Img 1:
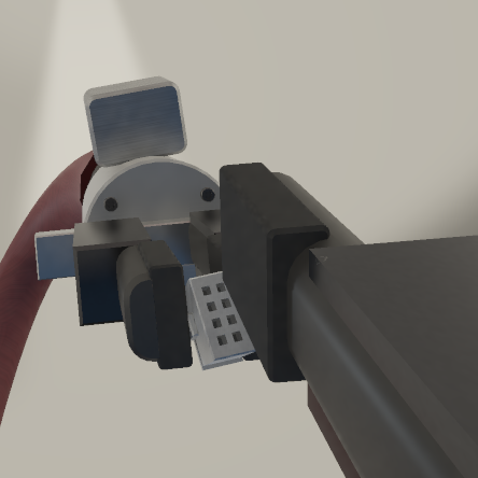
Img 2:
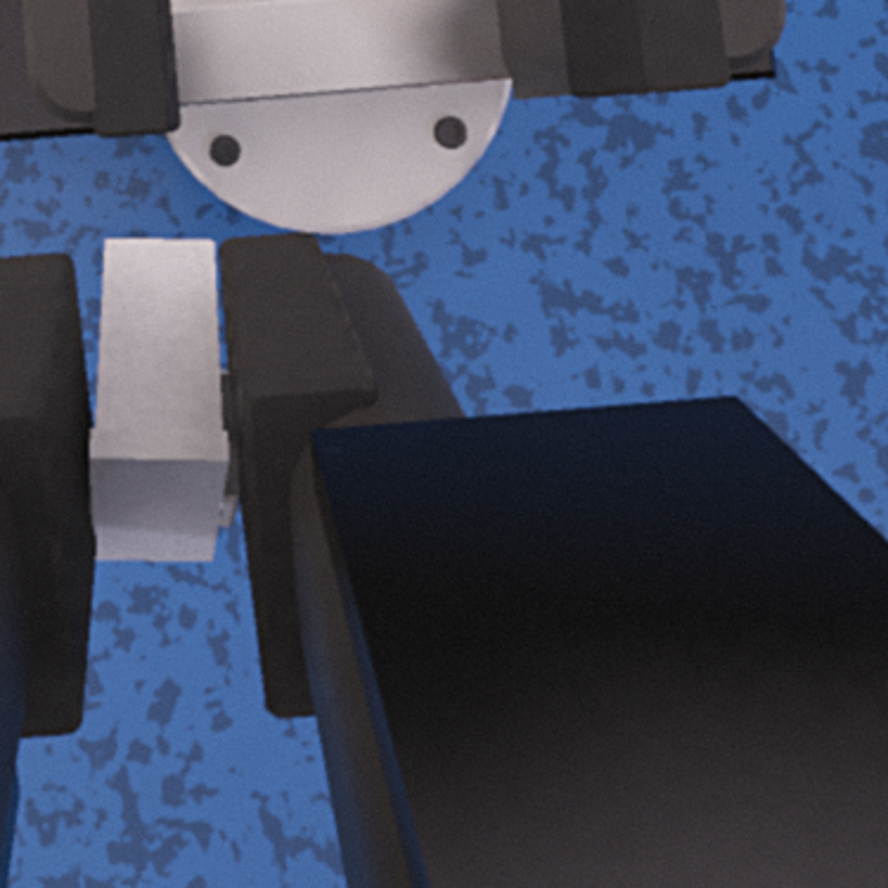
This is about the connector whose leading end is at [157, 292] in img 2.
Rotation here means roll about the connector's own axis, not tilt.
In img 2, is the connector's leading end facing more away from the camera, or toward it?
away

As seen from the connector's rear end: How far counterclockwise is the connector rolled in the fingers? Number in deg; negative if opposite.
-6.0

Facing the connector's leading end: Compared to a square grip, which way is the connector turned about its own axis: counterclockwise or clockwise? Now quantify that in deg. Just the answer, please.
counterclockwise, 6.0°
